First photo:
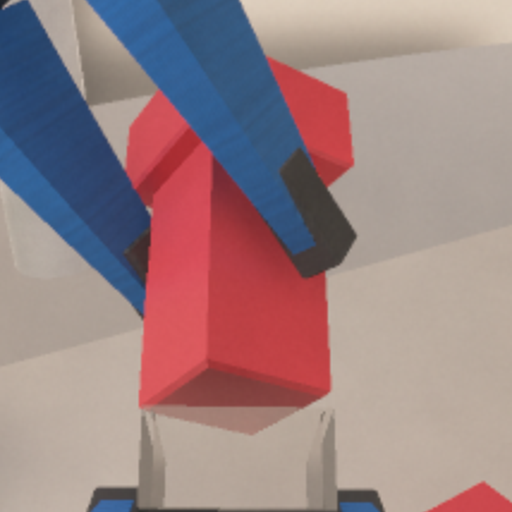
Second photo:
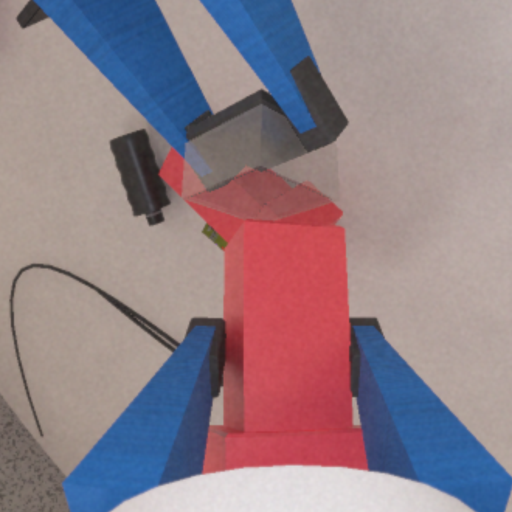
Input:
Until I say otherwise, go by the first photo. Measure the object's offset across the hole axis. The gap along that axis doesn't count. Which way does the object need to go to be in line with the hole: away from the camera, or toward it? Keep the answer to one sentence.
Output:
It needs to go toward the camera.
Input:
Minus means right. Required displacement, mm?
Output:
-1.1 mm
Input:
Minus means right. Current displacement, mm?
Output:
1.1 mm
